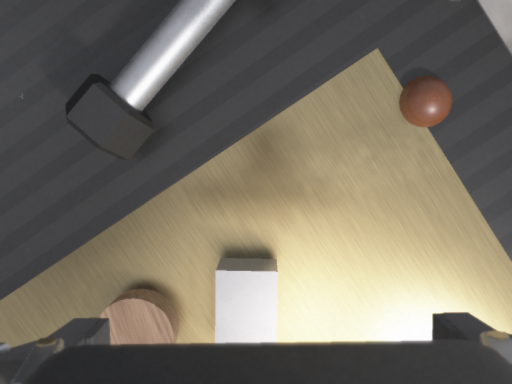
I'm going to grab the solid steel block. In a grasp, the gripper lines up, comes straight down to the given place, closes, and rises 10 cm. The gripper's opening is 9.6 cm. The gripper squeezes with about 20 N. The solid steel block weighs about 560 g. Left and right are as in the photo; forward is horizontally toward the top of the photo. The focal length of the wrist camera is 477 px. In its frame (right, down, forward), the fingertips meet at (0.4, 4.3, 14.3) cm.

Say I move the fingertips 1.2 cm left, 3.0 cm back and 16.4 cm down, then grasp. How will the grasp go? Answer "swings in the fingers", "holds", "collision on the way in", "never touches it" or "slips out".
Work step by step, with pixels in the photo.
Open fingertips: (175, 280) and (323, 278)
Their height above the table: 1.3 cm
Way in: clear.
The fingers overlap it by 1.9 cm from their tips.
Width at the pads: 3.8 cm
Once gripped, the pads press on it head-on.
Weight: about 560 g
Center of mass: (247, 309), 1.9 cm horizontally from the middle of where it's gripped
The pads can hold that.
Answer: holds
